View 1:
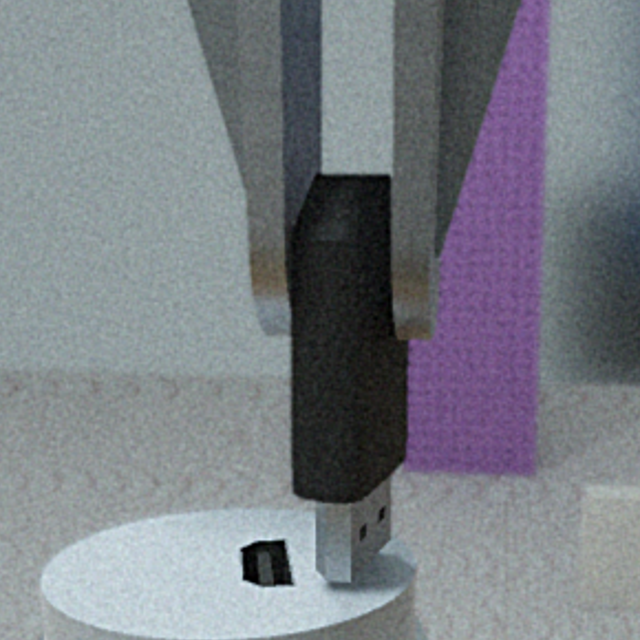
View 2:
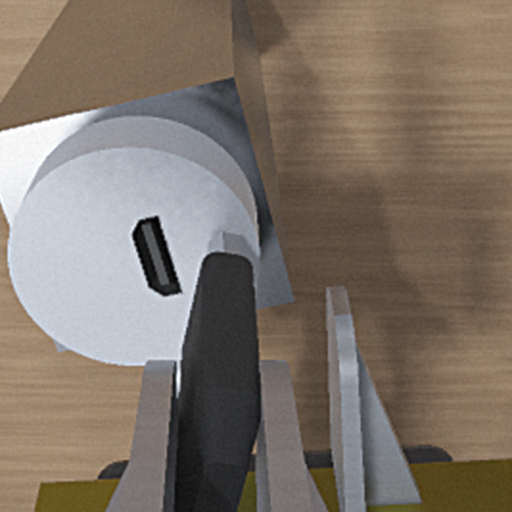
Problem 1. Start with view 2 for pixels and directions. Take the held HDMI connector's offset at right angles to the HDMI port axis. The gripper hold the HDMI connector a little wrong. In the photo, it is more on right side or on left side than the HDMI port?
Right side
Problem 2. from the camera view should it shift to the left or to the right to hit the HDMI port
to the left
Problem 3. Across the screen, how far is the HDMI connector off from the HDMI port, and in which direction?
9.7 mm to the right
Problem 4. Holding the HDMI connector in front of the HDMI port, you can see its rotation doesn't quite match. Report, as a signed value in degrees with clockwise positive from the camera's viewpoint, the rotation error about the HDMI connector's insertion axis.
+26 degrees
